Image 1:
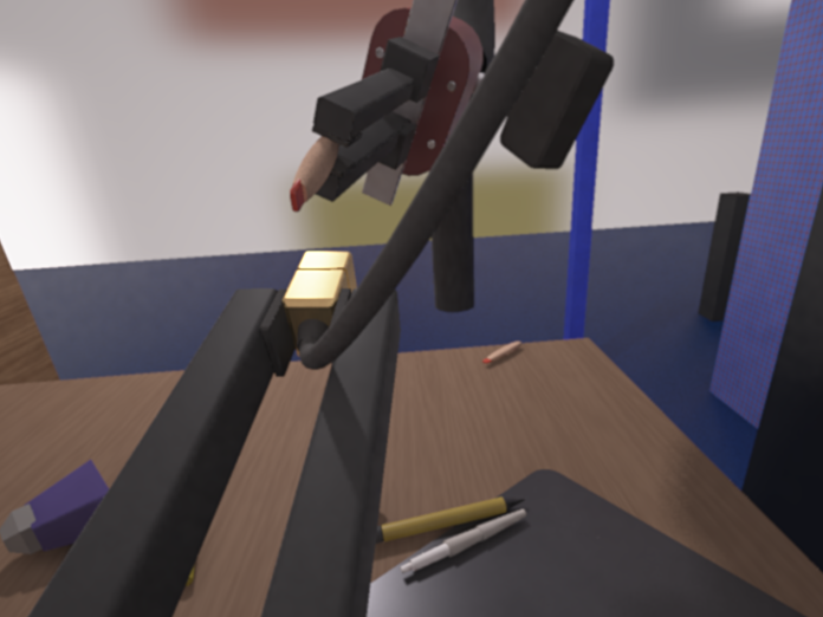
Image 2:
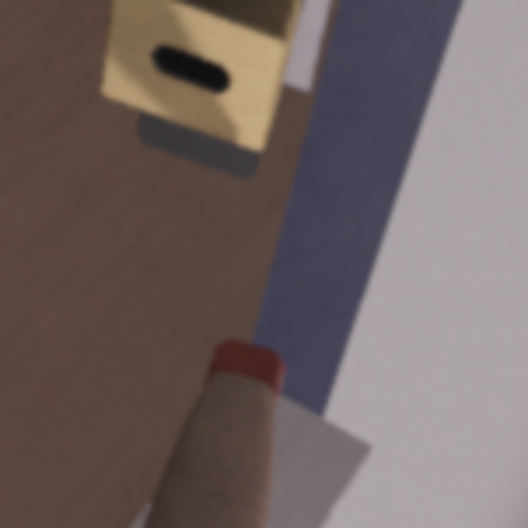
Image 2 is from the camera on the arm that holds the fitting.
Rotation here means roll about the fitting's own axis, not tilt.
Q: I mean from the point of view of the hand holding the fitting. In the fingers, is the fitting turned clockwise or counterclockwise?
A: clockwise
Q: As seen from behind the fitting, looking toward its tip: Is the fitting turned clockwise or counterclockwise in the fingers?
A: clockwise
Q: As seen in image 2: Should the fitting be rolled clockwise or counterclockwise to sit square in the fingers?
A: counterclockwise
